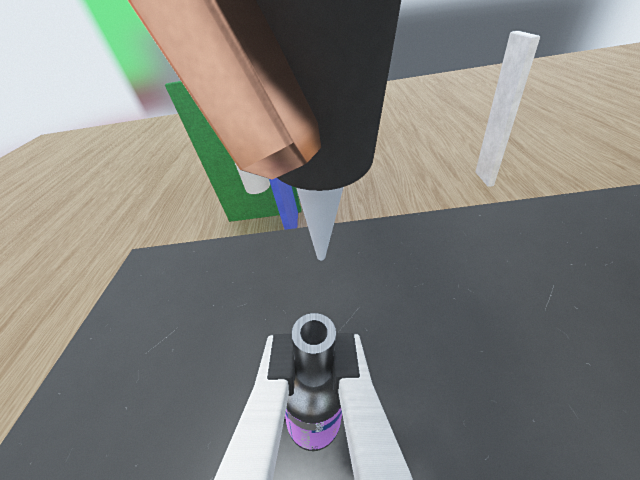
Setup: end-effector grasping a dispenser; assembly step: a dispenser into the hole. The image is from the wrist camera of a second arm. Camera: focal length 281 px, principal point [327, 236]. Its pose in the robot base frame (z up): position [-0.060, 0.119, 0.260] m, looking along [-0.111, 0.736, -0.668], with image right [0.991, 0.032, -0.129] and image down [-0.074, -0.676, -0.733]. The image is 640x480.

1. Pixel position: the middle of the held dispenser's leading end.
[321, 256]
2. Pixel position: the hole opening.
[313, 332]
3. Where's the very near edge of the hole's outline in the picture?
[313, 345]
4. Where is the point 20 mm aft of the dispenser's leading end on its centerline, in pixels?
[320, 188]
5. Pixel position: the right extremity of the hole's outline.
[327, 332]
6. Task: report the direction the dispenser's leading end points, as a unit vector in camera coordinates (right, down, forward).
[-0.01, 0.59, 0.81]
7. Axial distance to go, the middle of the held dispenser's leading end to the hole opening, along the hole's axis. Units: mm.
46.9 mm
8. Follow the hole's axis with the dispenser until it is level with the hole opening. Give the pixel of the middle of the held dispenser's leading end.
[318, 360]
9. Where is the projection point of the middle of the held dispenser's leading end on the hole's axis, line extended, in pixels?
[314, 227]
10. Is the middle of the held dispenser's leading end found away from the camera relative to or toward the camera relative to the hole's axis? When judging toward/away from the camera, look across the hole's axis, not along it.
toward
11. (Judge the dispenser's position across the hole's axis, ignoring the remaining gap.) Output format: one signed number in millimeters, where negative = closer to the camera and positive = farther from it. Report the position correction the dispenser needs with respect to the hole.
9.9
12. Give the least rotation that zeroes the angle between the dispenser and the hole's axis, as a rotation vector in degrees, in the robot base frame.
[-13, 1, 2]
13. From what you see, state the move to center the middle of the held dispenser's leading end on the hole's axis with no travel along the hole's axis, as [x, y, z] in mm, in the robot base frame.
[-2.2, 9.8, 0.1]
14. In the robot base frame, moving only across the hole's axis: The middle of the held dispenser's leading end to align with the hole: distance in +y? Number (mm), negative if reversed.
9.8
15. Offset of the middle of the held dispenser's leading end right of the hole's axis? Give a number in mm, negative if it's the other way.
1.7
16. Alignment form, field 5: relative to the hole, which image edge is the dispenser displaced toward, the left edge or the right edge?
Right edge
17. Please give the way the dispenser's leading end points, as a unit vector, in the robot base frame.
[-0.14, 0.20, -0.97]
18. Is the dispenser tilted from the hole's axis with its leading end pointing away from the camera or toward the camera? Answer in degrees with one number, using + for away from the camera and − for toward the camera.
13.2
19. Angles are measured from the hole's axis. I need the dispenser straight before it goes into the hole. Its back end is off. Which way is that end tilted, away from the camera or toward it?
Toward the camera.
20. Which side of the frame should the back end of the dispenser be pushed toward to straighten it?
Right
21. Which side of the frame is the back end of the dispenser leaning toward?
Left
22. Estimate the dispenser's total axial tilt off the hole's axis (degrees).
13.3°
